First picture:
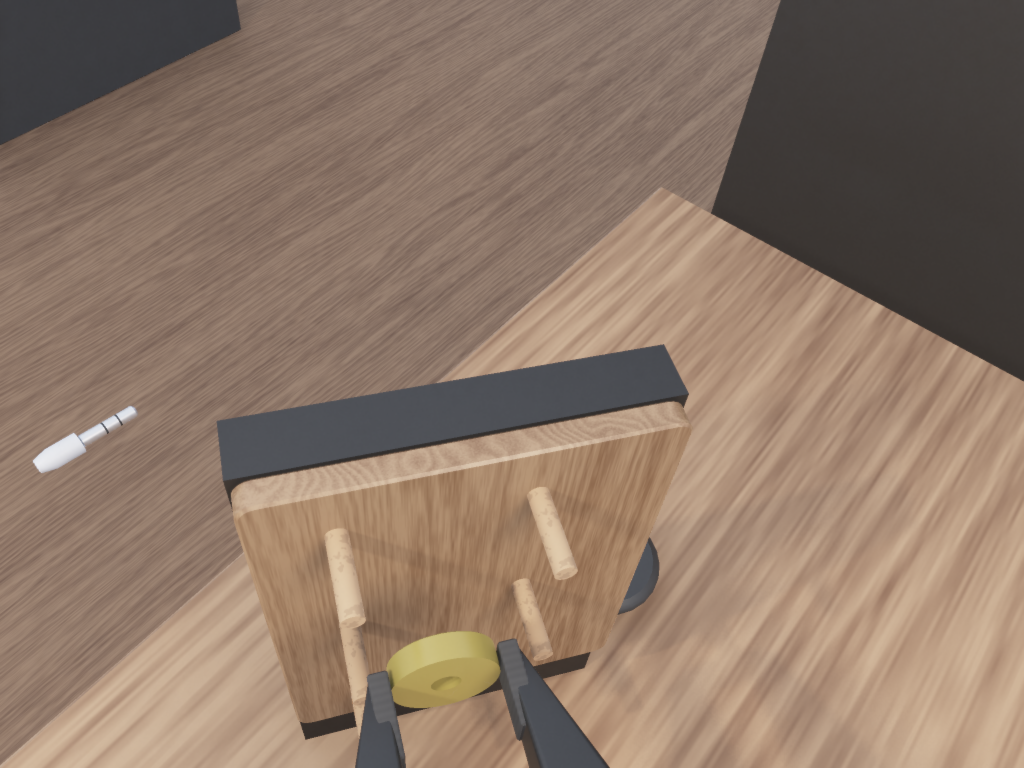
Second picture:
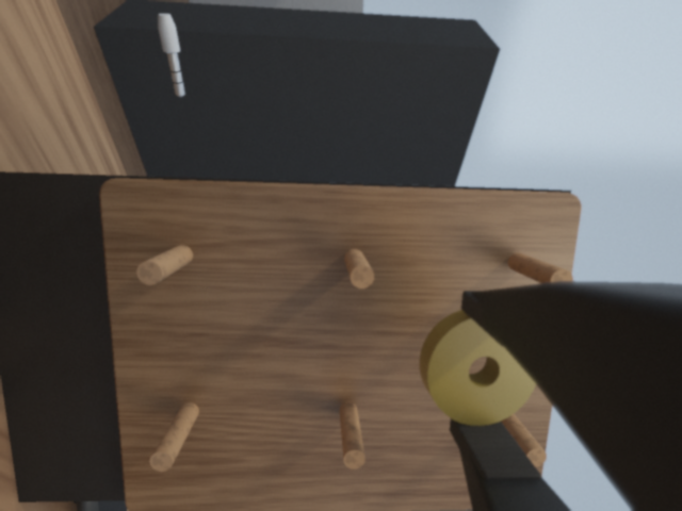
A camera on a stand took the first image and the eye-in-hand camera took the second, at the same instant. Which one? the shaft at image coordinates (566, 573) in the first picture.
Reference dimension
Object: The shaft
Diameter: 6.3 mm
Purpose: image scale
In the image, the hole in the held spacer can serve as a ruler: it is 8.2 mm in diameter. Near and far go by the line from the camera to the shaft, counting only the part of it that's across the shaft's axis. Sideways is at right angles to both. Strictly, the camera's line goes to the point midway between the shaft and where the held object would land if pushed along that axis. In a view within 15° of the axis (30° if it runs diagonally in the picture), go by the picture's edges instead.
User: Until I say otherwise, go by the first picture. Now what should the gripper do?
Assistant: Swing the held spacer's tail end 3° to the far side, pivoting on its leading end. Move the held spacer 37.3 mm right and 18.0 mm to the near side. Then slide it straight on.
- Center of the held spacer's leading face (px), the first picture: (440, 657)
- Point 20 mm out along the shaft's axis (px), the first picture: (591, 646)
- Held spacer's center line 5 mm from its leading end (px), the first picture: (444, 674)
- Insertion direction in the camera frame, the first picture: [-0.28, -0.76, 0.58]
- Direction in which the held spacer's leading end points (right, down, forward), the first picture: [-0.24, -0.74, 0.63]
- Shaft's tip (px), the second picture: (536, 457)
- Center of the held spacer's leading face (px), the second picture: (471, 359)
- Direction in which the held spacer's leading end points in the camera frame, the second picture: [-0.10, -0.15, 0.98]
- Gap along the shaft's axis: 4.1 mm
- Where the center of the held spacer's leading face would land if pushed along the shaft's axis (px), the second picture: (465, 352)
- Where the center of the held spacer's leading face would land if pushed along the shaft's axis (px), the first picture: (437, 642)

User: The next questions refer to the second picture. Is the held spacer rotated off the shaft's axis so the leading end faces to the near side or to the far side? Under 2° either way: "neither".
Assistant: neither

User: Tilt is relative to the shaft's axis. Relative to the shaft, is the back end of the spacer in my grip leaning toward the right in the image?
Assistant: Yes

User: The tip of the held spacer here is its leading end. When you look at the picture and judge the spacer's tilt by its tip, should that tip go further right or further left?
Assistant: The tip should go further right.
